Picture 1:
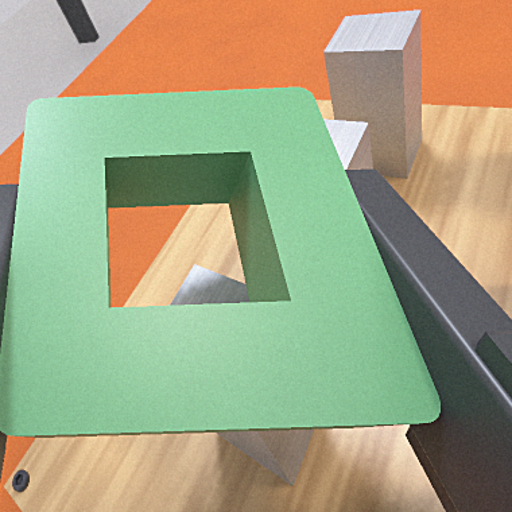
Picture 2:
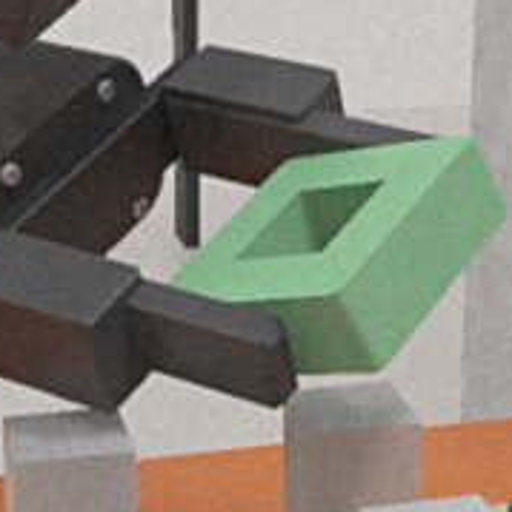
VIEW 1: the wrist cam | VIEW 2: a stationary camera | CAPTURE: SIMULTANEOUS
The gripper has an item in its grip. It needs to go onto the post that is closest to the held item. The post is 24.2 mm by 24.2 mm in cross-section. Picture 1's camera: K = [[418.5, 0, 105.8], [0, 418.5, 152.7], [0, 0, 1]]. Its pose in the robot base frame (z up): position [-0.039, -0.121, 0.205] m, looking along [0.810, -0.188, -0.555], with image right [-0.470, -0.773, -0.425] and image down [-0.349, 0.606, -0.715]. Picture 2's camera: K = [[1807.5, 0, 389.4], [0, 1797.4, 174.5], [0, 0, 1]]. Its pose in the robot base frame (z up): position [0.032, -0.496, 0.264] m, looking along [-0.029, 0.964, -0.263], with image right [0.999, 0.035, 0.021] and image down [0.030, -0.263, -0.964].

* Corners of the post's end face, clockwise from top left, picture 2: (283, 390), (388, 381), (421, 422), (310, 433)
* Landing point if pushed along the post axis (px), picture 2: (349, 405)
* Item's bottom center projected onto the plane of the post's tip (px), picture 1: (212, 326)
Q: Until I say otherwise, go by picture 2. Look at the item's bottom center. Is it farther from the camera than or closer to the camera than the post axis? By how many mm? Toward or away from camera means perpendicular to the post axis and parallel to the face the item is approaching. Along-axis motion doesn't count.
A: 0.8 mm farther
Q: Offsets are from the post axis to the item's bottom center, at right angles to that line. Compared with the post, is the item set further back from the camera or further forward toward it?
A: Further back
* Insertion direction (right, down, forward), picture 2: [-0.02, 0.96, 0.26]
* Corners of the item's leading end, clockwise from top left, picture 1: (43, 154), (279, 144), (371, 427), (23, 438)
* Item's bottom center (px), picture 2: (350, 294)
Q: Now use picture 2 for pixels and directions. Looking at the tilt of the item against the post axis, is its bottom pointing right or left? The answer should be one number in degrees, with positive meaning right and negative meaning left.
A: +27
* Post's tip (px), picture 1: (213, 323)
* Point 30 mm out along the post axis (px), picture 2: (353, 274)
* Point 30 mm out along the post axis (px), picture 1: (168, 246)
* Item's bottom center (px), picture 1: (175, 264)
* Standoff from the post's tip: 25.3 mm
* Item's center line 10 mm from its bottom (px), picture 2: (329, 256)
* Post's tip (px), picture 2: (351, 406)
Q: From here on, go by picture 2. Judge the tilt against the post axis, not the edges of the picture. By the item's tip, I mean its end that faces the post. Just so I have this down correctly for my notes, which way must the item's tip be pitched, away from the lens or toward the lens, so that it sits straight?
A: Toward
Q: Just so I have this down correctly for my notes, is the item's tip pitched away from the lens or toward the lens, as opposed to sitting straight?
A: Away
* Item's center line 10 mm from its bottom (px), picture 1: (180, 244)
